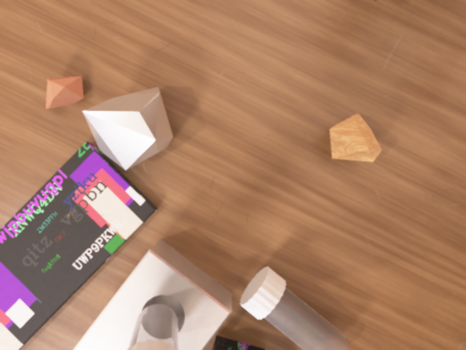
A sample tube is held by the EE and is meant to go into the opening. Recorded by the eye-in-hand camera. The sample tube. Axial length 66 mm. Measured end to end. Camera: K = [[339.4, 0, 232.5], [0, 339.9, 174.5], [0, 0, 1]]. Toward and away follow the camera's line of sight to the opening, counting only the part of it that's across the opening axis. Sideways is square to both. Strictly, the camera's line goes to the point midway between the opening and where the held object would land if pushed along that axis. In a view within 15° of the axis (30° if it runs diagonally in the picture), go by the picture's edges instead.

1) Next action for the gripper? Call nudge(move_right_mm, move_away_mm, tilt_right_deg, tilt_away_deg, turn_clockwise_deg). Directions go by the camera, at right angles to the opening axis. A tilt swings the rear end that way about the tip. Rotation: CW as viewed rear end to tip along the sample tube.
nudge(1.0, -1.4, -8, 7, 0)
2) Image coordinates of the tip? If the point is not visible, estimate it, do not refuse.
(156, 324)
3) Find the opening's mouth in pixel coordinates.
(162, 317)
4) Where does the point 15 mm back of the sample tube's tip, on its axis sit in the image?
(155, 336)
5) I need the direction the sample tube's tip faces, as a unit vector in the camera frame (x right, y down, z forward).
[-0.17, 0.04, 0.98]
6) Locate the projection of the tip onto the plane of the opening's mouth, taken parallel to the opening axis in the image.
(160, 318)
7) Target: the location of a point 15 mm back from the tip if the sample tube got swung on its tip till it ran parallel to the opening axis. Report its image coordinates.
(150, 337)
